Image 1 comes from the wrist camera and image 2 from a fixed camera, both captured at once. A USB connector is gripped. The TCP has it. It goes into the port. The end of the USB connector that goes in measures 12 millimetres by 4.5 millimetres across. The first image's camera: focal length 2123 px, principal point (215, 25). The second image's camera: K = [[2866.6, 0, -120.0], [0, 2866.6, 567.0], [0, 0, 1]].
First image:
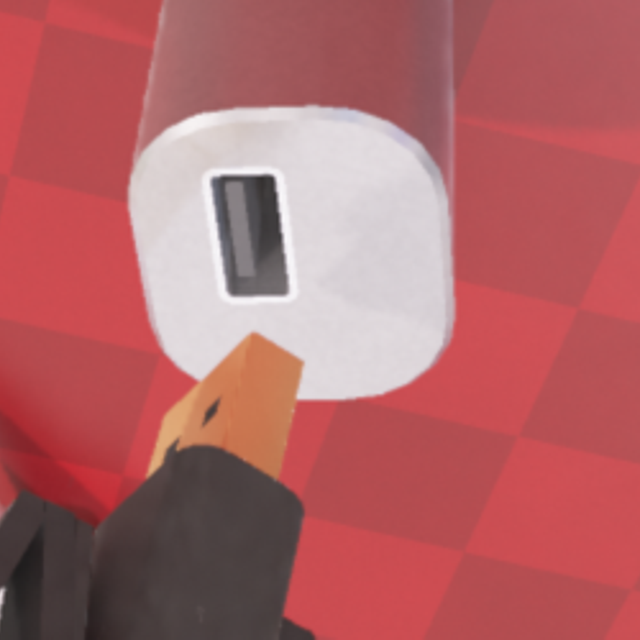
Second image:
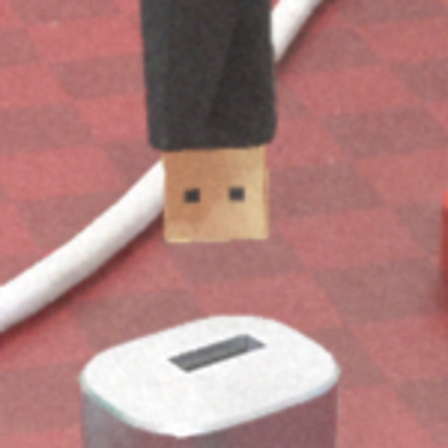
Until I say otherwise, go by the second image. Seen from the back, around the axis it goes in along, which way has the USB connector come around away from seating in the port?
Clockwise

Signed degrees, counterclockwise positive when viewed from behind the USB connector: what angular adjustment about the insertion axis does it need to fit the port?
+39

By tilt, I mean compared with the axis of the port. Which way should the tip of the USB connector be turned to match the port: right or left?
Left

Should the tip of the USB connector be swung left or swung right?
It should be swung left.

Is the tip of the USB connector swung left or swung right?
It's swung right.

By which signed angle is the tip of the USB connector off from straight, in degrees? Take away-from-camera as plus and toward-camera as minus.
-5°

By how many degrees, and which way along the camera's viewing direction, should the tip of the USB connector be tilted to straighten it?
5° away from the camera

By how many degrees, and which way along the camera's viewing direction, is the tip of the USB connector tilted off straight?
5° toward the camera
